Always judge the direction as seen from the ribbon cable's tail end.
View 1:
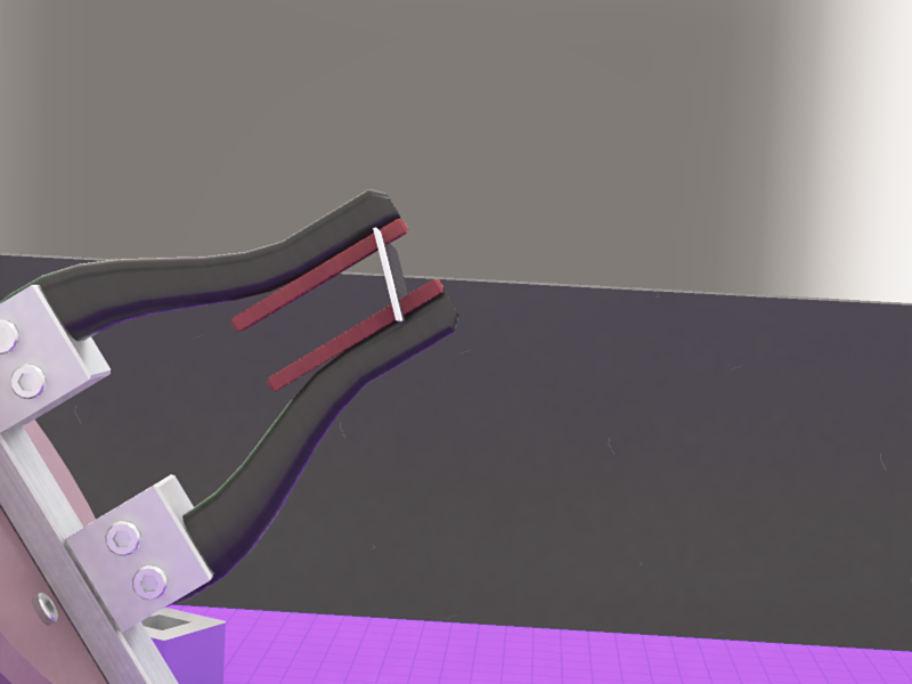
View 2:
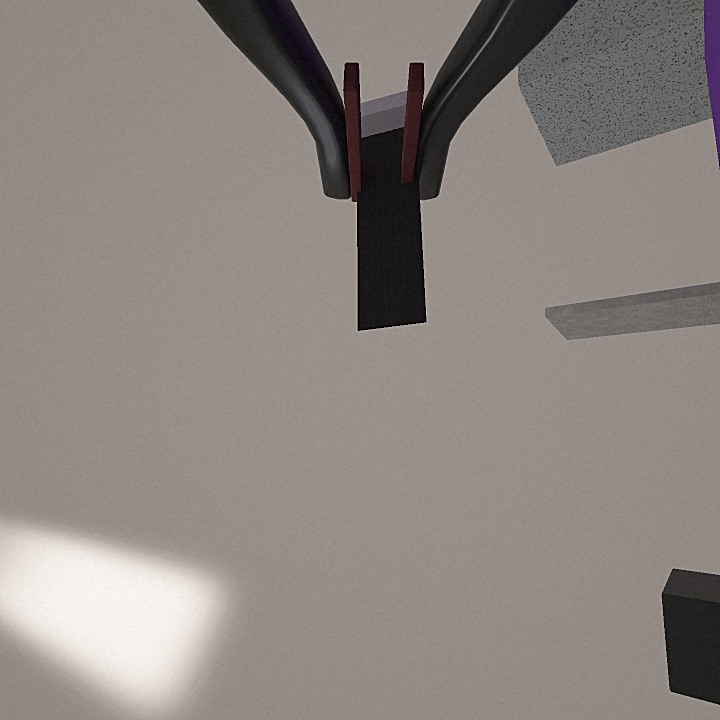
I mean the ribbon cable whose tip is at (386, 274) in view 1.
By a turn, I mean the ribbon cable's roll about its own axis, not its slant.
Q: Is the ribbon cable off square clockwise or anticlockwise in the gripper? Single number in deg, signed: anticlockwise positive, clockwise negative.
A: +17
